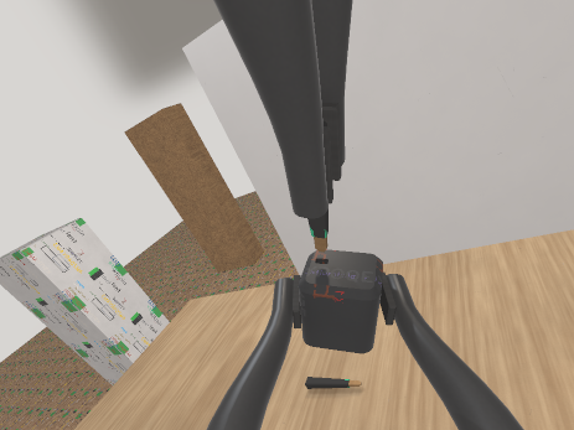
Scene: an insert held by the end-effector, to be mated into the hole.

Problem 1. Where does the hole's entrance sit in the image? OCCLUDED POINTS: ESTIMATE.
(321, 261)
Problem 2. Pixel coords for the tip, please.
(321, 250)
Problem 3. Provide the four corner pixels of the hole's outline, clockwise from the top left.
(316, 257), (329, 259), (327, 264), (314, 263)
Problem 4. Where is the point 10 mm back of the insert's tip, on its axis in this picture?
(319, 229)
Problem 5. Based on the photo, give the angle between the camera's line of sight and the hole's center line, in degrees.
53
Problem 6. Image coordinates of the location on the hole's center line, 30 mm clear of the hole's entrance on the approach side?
(320, 172)
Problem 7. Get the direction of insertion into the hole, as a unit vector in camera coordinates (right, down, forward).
[0.03, 0.76, 0.65]
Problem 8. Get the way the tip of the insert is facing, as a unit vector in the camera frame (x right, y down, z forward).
[0.09, 0.54, 0.84]
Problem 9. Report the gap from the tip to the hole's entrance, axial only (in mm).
3.0
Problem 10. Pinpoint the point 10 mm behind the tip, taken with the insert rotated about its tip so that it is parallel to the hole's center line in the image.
(321, 223)
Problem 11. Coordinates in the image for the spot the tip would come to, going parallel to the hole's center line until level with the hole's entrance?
(322, 257)
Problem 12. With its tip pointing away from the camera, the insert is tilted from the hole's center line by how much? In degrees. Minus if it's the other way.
16
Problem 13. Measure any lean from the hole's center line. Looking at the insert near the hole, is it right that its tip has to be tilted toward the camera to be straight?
Yes
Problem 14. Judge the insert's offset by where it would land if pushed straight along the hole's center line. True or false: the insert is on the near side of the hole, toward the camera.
False
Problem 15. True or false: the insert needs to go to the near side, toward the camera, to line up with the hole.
True
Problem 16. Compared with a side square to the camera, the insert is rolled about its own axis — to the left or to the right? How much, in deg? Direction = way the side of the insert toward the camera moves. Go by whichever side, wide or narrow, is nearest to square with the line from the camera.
Hard to tell from this view: probably between 40 deg left and 1 deg right. I'd look again from closer, or from another side.
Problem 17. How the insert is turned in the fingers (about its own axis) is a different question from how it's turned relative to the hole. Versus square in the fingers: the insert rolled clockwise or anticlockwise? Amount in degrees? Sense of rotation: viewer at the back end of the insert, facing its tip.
Unclear from this view: somewhere between 26 deg clockwise and 15 deg anticlockwise. A closer look or another angle would help.
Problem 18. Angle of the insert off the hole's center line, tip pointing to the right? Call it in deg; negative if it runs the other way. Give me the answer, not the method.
3
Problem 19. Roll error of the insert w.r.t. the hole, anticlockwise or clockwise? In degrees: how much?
Hard to tell from this view: probably between 31 deg clockwise and 11 deg anticlockwise. A closer look or another angle would help.
